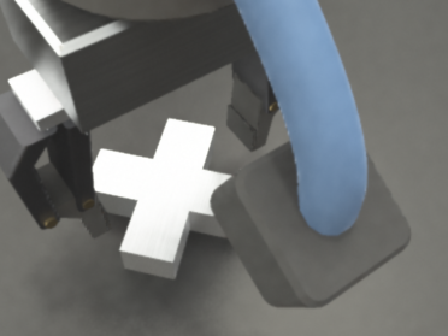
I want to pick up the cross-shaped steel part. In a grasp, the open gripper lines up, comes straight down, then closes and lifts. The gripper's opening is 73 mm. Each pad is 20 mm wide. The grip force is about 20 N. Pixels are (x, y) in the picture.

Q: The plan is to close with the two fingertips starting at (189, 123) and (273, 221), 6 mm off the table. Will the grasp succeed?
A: No.
